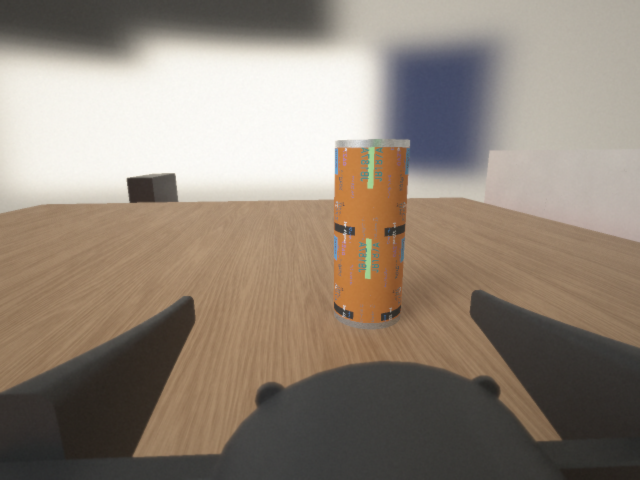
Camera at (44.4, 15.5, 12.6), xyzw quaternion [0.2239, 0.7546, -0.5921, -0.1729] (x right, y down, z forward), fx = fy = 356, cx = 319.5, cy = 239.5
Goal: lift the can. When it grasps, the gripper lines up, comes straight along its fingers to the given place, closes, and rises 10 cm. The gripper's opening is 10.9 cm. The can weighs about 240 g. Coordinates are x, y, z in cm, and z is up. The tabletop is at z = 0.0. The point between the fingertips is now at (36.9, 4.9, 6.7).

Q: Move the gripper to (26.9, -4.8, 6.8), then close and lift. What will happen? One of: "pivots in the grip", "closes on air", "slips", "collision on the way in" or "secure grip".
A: secure grip

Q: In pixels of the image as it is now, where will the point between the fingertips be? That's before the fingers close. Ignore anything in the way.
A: (368, 230)

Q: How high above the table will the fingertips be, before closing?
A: 6.8 cm
